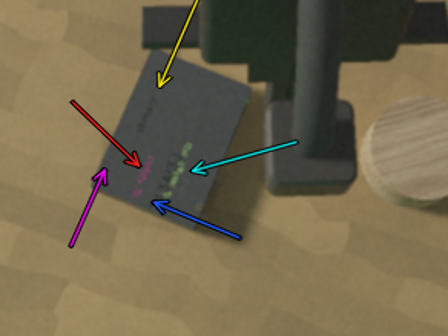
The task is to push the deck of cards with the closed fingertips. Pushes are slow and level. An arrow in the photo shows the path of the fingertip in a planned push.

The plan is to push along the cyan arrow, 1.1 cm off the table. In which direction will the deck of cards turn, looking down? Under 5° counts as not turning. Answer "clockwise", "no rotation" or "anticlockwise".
clockwise
